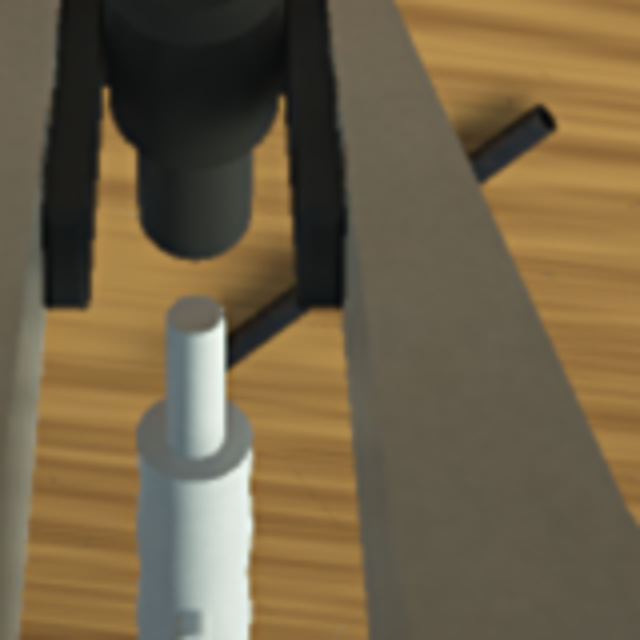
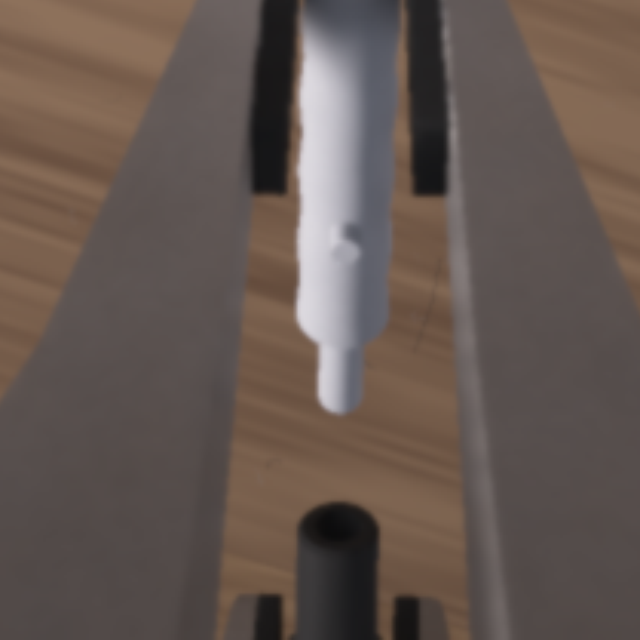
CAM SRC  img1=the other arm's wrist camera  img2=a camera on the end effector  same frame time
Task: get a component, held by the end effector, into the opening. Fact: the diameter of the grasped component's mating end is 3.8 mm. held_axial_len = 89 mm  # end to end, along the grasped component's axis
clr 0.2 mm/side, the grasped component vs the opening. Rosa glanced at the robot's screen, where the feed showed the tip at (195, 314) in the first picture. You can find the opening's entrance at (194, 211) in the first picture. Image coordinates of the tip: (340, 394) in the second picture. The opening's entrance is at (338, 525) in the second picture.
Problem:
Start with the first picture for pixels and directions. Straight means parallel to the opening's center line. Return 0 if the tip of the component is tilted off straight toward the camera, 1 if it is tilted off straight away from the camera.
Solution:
1
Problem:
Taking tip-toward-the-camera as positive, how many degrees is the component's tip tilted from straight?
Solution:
-19 degrees
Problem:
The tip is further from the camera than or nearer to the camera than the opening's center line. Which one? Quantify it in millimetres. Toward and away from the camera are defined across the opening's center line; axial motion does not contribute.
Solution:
0 mm
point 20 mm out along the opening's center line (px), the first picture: (195, 385)
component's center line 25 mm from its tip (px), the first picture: (192, 622)
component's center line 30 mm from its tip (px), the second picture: (348, 109)
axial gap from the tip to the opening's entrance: 11 mm
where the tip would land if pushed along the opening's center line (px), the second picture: (338, 526)
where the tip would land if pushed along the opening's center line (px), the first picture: (194, 212)
